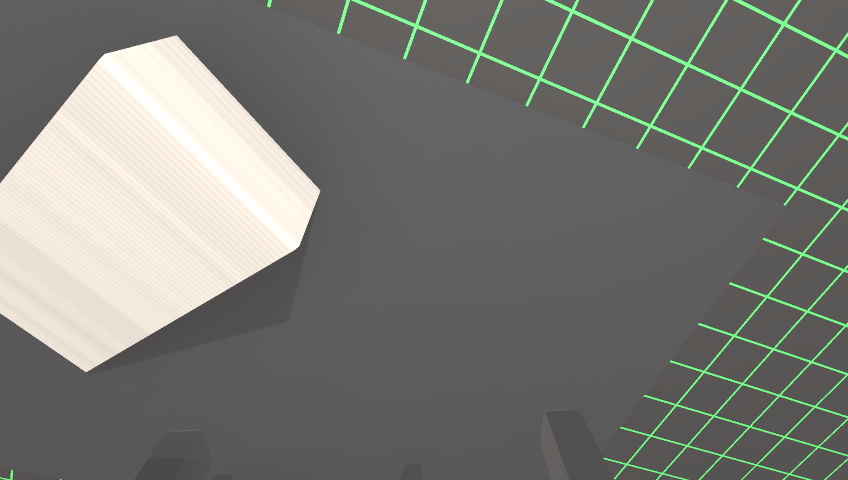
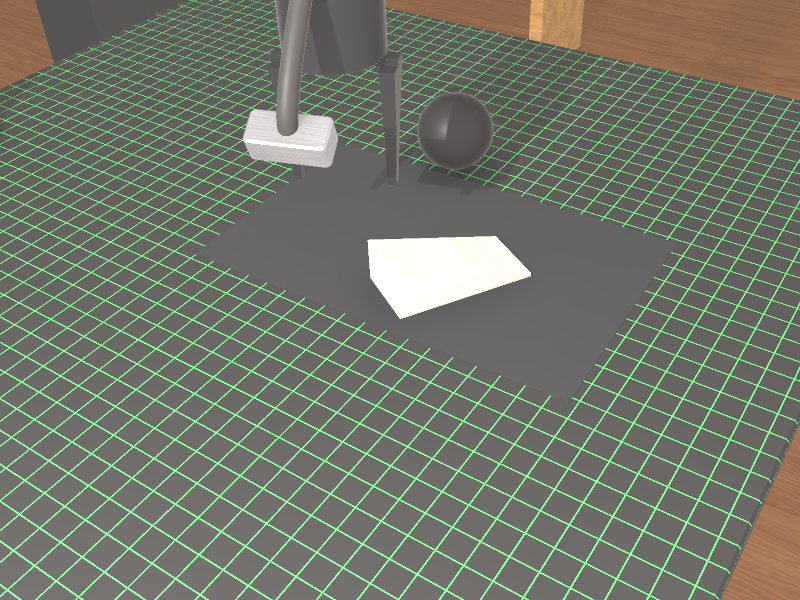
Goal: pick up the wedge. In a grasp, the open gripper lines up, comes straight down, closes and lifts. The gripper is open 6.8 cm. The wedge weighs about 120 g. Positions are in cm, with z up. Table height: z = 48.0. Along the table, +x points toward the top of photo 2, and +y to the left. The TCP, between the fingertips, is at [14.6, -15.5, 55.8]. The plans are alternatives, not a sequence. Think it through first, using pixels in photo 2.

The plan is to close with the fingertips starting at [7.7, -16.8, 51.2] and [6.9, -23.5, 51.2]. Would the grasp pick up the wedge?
Open fingertips: [363, 279] and [453, 283]
Their height above the table: 3.2 cm
Way in: clear.
The fingers overlap it by 0.5 cm from their tips.
They meet a corner or a slope.
That's too steep for friction to hold.
Answer: No.

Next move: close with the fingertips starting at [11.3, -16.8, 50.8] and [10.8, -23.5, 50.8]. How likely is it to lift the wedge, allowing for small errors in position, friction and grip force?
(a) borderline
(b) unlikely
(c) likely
Open fingertips: [365, 254] and [451, 256]
Their height above the table: 2.8 cm
Way in: clear.
The fingers overlap it by 0.9 cm from their tips.
They meet a corner or a slope.
That's too steep for friction to hold.
Answer: b
